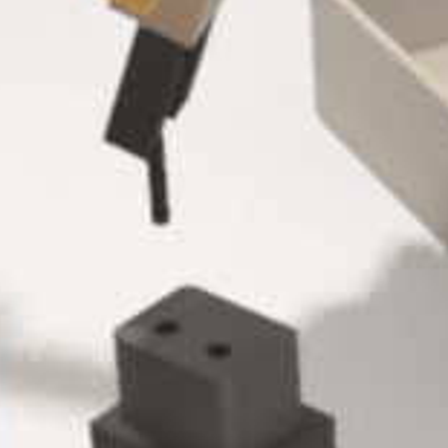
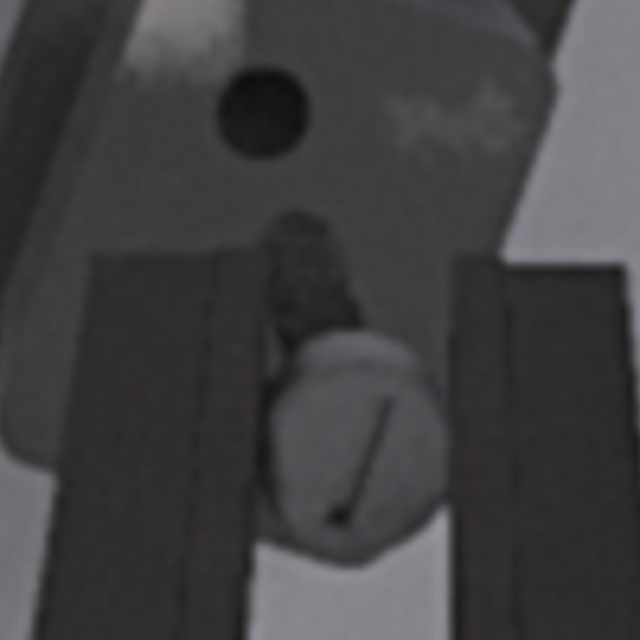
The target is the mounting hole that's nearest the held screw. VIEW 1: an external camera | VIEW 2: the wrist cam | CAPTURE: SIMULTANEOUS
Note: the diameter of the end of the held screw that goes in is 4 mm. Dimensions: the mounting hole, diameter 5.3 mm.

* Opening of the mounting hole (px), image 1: (166, 328)
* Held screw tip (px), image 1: (161, 221)
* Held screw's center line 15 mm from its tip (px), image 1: (155, 154)
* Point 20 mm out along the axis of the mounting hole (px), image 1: (159, 242)
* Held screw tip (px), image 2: (297, 248)
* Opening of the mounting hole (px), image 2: (263, 113)
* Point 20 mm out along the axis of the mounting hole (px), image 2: (288, 209)
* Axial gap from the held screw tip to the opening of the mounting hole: 24.7 mm
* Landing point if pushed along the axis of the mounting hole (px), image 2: (265, 123)
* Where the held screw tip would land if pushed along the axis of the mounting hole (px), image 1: (169, 328)

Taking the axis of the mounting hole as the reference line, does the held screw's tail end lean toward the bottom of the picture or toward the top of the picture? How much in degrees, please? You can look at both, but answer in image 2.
0 degrees

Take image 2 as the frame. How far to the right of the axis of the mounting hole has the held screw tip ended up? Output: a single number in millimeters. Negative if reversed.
0.1

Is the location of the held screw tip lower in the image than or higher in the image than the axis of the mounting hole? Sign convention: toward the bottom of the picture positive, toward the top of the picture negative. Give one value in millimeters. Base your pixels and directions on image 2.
0.6
